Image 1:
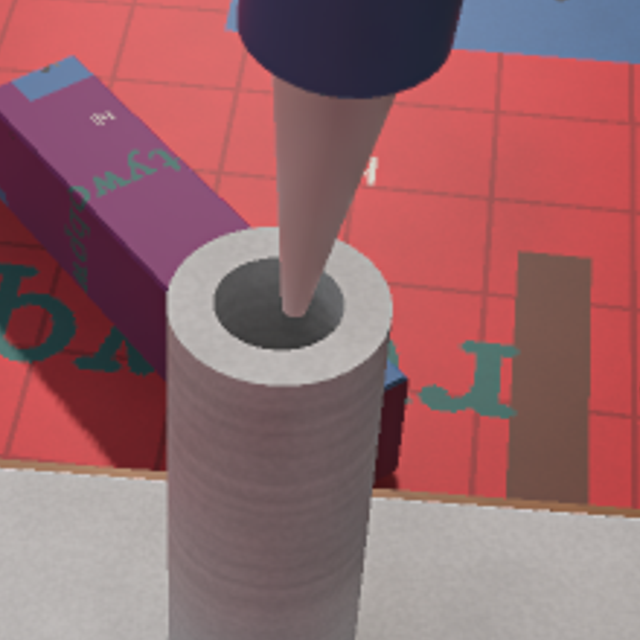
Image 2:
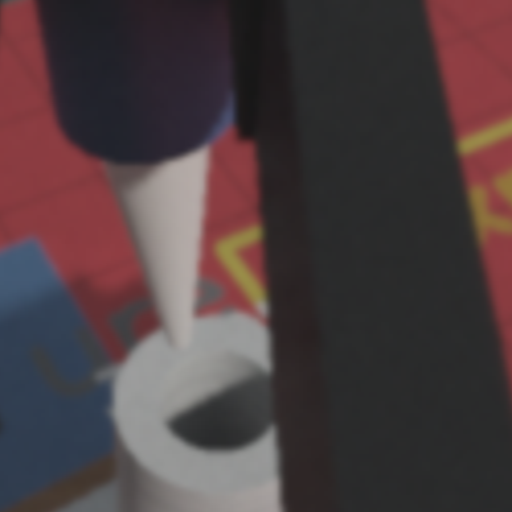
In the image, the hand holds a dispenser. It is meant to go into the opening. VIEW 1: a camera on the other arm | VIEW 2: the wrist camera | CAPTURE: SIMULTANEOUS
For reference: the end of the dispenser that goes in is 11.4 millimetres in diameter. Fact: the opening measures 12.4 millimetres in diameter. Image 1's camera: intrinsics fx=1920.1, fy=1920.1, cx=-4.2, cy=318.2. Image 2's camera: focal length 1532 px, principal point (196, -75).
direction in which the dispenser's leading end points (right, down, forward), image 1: [0.00, 0.66, 0.75]
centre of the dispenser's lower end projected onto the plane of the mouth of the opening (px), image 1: (292, 343)
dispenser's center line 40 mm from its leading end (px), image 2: (140, 41)
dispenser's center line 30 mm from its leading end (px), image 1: (338, 58)
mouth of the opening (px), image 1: (278, 302)
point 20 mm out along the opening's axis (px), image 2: (222, 266)
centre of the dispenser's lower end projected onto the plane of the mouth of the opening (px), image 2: (178, 370)
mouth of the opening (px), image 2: (218, 399)
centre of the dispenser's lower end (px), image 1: (294, 307)

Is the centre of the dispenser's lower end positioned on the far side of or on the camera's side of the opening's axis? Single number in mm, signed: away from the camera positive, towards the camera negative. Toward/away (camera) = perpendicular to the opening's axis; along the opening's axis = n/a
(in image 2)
3.5

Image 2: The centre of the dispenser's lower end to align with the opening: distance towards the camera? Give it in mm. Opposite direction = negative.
3.5
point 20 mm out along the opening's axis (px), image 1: (287, 142)
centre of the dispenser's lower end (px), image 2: (179, 340)

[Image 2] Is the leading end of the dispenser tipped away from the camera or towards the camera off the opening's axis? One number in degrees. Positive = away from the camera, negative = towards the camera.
0

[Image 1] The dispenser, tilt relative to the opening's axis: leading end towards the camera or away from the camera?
away

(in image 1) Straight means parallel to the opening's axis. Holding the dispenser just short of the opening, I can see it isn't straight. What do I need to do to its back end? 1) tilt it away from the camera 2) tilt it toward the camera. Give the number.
1

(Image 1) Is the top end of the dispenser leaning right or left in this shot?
Right.

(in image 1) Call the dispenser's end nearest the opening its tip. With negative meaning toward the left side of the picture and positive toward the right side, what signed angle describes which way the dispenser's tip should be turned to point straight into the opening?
+4°
